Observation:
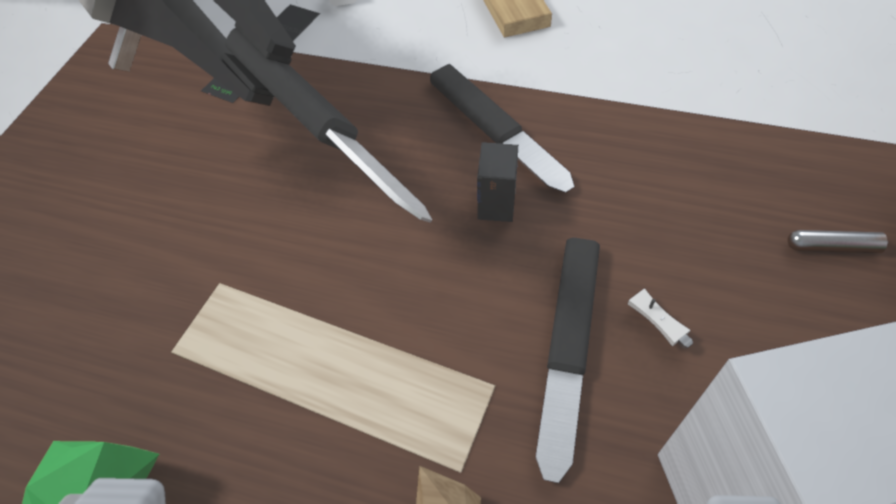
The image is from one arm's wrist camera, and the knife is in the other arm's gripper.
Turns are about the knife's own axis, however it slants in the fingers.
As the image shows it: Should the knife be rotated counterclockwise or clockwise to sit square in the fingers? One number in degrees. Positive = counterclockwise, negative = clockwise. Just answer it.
11
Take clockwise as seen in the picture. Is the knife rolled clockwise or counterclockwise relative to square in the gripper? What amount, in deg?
clockwise, 11 degrees
